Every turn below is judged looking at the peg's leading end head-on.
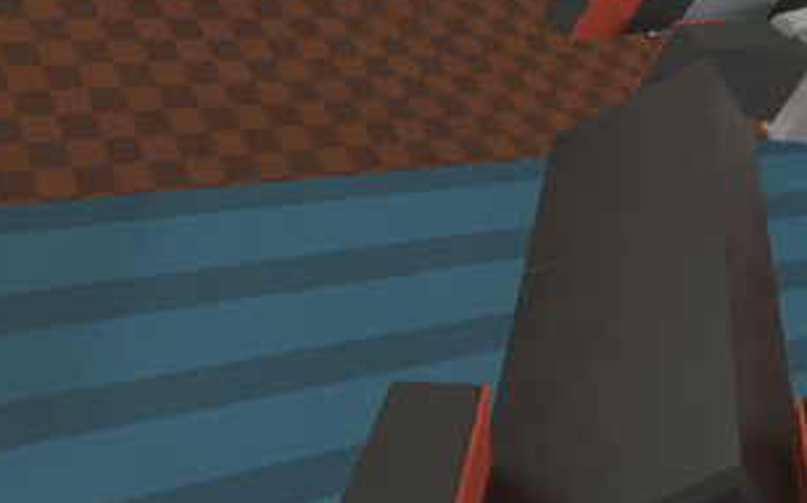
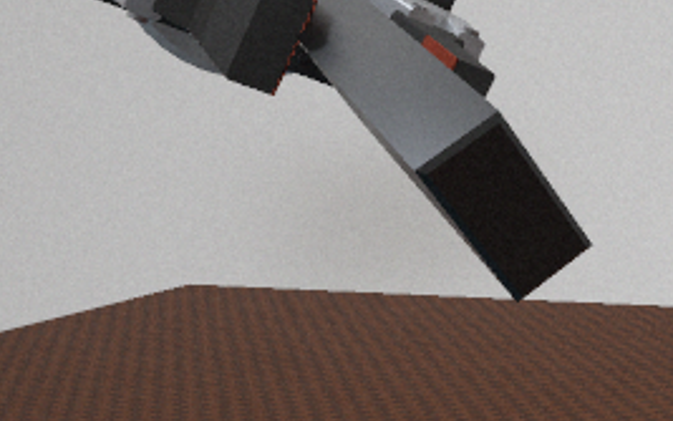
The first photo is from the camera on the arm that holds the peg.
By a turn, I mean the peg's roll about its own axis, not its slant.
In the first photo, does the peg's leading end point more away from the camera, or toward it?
away
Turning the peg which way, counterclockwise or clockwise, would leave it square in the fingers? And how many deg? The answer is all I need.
counterclockwise, 31°
